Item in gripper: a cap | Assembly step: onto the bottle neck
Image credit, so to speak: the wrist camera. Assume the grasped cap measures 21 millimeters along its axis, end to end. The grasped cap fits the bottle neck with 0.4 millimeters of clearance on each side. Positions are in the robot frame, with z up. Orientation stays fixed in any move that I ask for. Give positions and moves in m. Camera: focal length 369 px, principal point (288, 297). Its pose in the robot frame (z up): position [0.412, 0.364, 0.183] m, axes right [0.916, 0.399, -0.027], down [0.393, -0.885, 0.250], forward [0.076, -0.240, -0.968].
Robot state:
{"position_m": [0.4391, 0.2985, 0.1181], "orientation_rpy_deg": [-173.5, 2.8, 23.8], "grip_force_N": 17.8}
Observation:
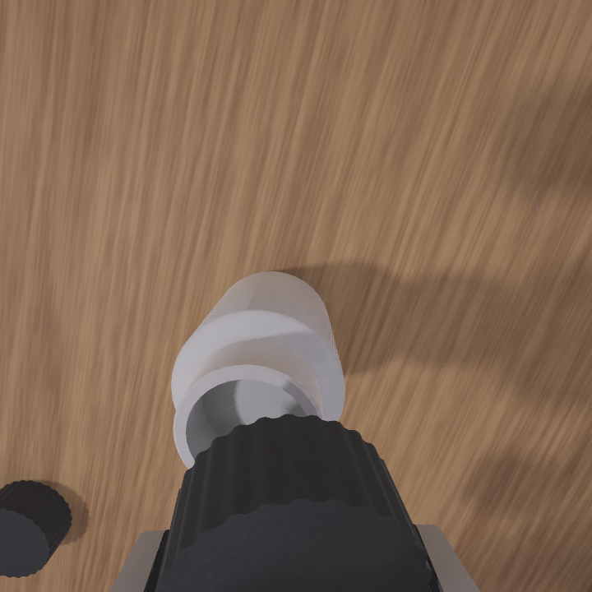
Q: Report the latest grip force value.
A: 17.8 N
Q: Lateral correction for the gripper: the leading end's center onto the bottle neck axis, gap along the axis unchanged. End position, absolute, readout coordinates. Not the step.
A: [0.4275, 0.2967, 0.1181]
